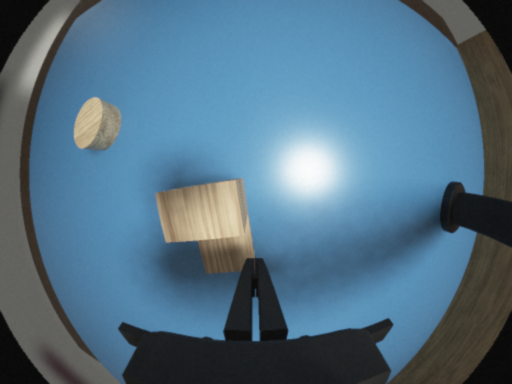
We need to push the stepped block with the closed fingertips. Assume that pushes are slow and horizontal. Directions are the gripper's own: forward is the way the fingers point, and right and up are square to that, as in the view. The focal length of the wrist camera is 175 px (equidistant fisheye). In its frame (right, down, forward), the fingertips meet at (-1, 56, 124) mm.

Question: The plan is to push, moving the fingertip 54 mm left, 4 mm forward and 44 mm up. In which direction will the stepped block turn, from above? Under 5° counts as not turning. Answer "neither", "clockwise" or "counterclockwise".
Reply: clockwise

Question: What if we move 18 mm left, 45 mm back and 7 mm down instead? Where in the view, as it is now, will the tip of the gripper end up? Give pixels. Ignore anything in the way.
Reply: (224, 317)
